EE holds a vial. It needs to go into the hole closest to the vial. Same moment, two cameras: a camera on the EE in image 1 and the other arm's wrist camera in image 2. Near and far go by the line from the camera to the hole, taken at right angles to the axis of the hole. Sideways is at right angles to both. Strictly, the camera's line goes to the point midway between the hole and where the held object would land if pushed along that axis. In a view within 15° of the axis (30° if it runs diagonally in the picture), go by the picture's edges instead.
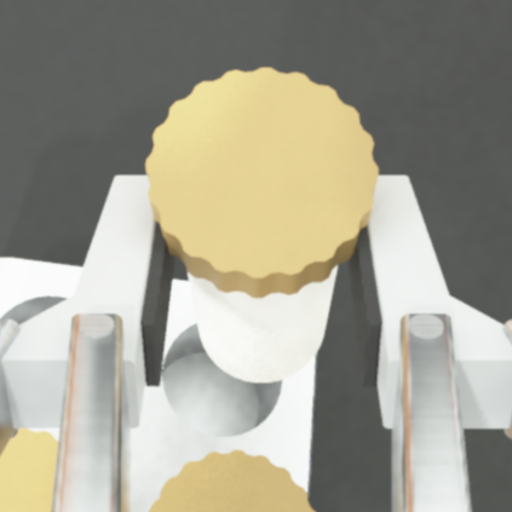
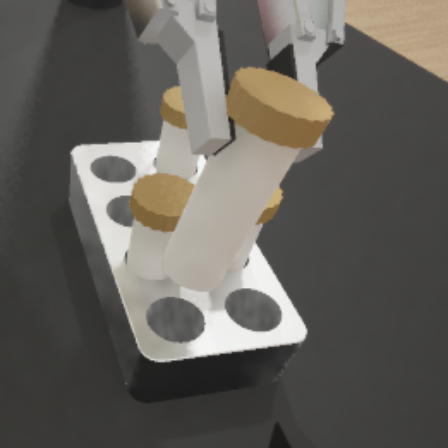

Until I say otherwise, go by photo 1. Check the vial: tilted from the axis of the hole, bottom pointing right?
yes
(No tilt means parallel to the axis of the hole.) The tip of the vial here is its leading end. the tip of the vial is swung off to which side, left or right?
right
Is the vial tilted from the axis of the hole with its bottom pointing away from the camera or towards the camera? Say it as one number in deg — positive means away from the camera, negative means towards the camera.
5
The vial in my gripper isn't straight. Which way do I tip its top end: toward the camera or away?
Away from the camera.
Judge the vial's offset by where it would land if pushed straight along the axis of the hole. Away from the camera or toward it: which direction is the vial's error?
Away from the camera.
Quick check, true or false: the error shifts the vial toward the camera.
False
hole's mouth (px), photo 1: [222, 375]
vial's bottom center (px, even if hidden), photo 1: [261, 321]
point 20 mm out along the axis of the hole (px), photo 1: [234, 355]
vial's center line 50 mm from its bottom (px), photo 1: [261, 240]
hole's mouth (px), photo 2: [175, 319]
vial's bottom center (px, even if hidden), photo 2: [190, 271]
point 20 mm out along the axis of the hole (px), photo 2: [184, 292]
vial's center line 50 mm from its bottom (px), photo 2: [241, 173]
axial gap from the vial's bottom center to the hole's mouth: 3.84 cm
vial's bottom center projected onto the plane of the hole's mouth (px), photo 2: [172, 324]
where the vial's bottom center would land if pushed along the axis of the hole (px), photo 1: [235, 364]
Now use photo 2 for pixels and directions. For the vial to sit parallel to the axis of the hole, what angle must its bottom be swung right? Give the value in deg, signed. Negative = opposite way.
8
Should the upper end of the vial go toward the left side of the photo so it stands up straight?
Yes
